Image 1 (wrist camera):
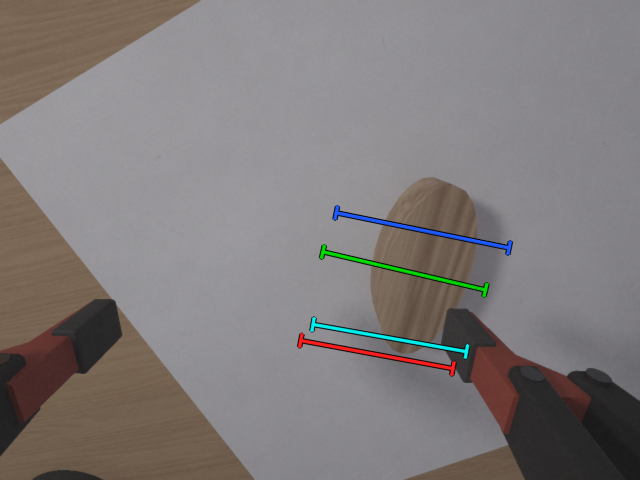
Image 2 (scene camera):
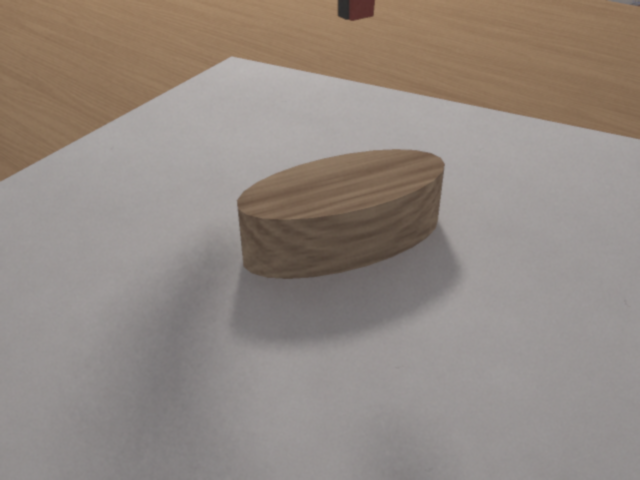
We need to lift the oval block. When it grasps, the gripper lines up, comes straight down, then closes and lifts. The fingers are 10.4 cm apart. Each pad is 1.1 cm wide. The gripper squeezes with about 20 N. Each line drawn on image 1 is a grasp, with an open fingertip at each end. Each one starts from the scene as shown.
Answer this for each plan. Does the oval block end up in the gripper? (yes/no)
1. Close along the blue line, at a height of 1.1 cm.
yes
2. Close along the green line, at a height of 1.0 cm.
yes
